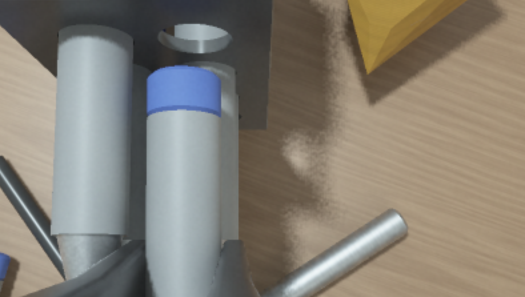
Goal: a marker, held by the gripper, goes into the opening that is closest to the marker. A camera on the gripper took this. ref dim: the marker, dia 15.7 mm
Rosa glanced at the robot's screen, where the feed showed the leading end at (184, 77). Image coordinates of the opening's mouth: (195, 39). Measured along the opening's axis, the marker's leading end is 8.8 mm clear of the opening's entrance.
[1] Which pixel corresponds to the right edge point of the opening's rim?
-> (232, 41)
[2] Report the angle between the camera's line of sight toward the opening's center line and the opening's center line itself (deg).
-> 68
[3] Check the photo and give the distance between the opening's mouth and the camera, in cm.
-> 13.3 cm
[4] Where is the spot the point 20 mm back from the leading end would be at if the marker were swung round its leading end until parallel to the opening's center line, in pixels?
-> (183, 168)
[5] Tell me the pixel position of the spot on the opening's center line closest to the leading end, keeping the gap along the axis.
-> (195, 78)
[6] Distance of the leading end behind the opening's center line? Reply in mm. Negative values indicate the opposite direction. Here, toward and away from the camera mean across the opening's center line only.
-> -1
